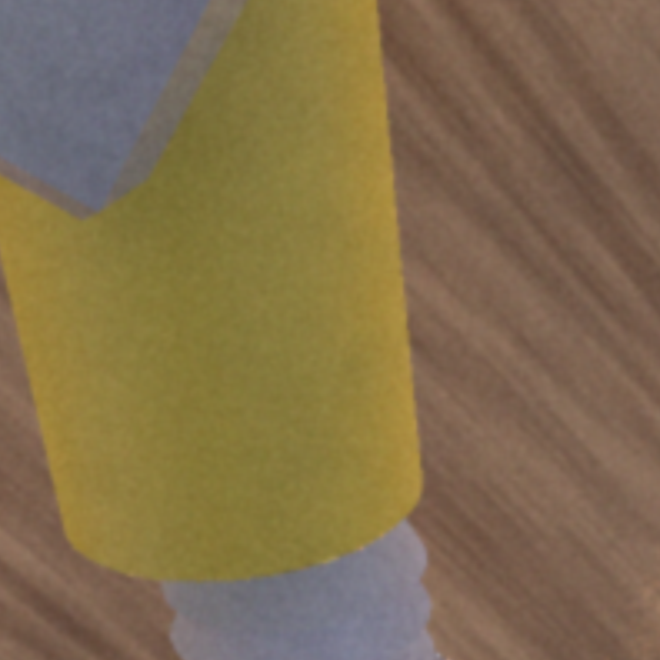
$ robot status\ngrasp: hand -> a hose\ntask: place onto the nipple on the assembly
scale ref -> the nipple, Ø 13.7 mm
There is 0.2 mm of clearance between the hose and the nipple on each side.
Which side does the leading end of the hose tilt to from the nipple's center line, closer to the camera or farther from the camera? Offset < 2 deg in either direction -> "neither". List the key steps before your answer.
Leading end at (249, 502)
10 mm back along its center line: (218, 310)
If it were straight, that would be at (220, 310)
The difference has a component of 0.4 px farther from the camera
At about 6.55 px/mm, that's 0.4 / 6.55 = 0.1 mm
Its rear end leans asin(0.1 / 10) = 1° that way, so its leading end points closer to the camera
=> neither
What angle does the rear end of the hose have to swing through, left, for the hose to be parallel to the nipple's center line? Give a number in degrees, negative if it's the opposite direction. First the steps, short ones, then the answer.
Leading end at (249, 502)
10 mm back along its center line: (218, 310)
If it were straight, that would be at (220, 310)
The difference has a component of 2.4 px left
At about 22.35 px/mm, that's 2.4 / 22.35 = 0.1 mm
Its rear end leans asin(0.1 / 10) = 1° that way, so its leading end points right
=> -1
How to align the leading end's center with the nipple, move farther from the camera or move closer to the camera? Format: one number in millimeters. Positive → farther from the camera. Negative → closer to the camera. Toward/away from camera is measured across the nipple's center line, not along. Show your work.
Leading end at (249, 502), nipple at (290, 518)
Gap along the axis ≈ 1.9 mm
Pushed straight on, it lands at (254, 535)
Its miss has a component of 12.3 px closer to the camera
Scale that way ≈ 8.52 px/mm
Offset = 12.3 / 8.52 = 1.4 mm
=> +1.4
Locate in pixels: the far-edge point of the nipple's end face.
(283, 476)
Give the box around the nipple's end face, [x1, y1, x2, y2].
[183, 475, 394, 566]
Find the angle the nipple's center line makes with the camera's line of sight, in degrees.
64 deg
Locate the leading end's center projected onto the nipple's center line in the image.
(286, 485)
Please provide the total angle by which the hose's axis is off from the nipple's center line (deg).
1 deg
